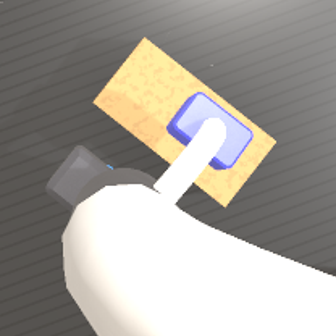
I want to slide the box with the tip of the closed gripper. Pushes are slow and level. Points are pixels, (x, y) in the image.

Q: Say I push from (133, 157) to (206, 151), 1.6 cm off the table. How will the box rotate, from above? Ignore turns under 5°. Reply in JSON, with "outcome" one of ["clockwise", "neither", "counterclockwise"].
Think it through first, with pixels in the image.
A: In the image, it goes mostly right.
The center of mass is at (180, 119).
The push's line passes below the center of mass.
Pushing right, below the center of mass, turns it counterclockwise.
Answer: {"outcome": "counterclockwise"}
